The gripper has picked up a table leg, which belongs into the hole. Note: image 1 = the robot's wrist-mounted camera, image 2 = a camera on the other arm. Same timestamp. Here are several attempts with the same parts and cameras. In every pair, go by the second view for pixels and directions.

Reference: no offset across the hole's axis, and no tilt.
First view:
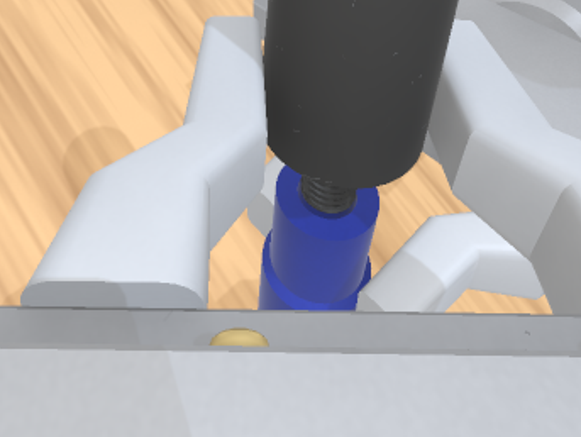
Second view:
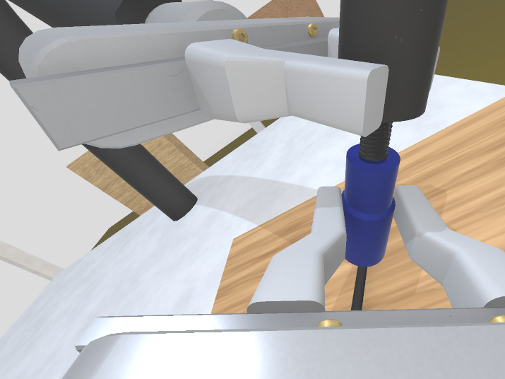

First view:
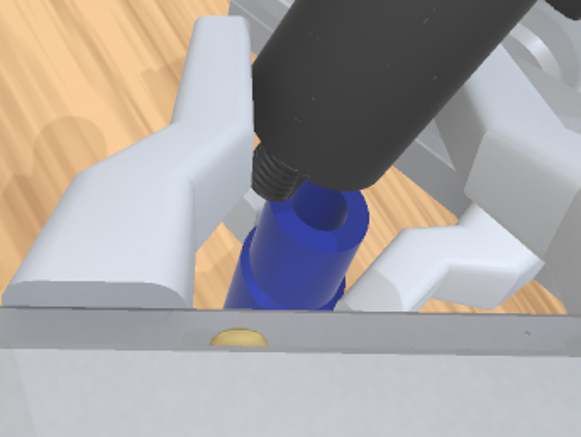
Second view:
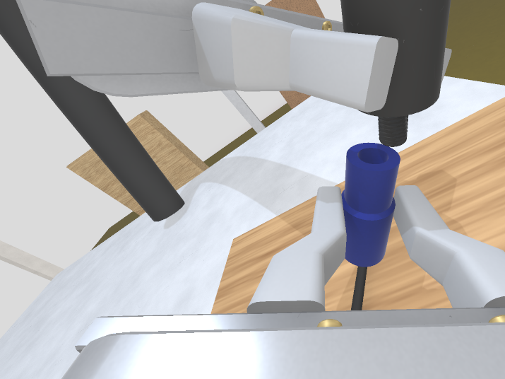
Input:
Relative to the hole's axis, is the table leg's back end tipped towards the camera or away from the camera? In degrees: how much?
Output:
Towards, 11.3°
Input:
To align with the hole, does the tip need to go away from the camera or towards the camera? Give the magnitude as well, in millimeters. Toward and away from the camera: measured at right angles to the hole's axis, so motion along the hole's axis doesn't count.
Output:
Towards, 8 mm

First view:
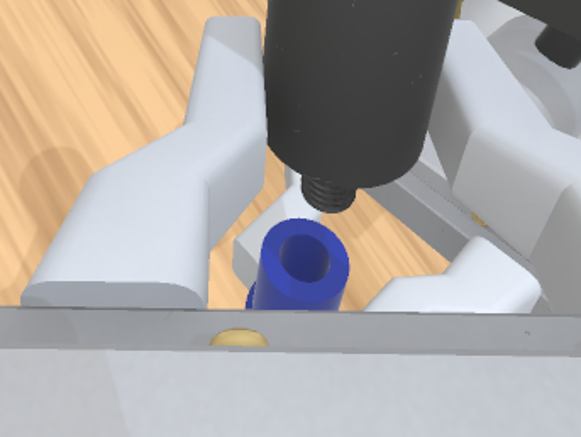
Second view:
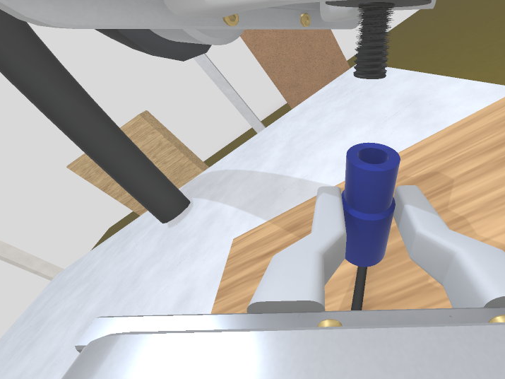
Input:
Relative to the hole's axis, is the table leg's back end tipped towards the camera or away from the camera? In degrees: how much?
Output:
Away, 3.7°
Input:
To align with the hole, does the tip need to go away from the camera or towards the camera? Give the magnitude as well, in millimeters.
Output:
Towards, 2 mm

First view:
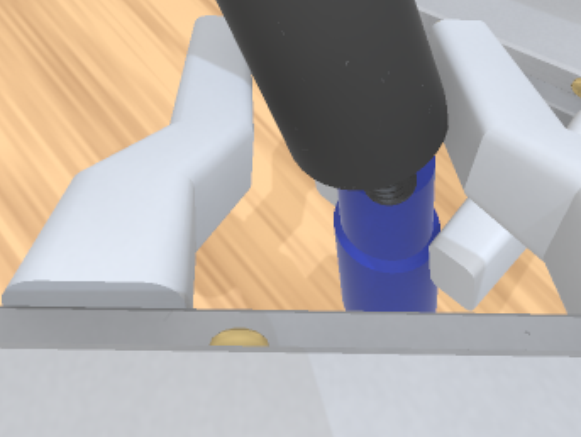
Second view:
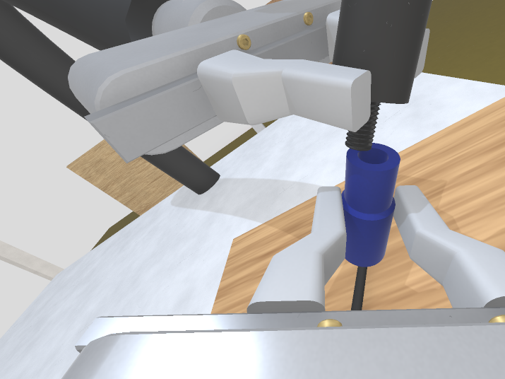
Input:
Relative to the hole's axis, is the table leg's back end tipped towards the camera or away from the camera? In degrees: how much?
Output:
Away, 11.8°
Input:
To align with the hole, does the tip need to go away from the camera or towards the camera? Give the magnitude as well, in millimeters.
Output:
Towards, 3 mm
